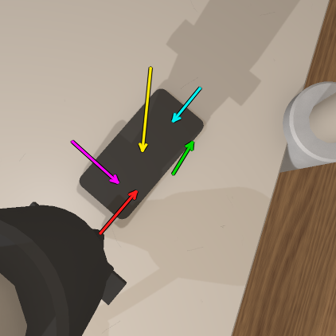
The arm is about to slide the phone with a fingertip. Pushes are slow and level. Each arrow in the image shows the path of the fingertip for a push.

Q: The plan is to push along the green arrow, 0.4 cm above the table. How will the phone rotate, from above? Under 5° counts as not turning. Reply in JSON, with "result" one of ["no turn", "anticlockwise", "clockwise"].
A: {"result": "no turn"}
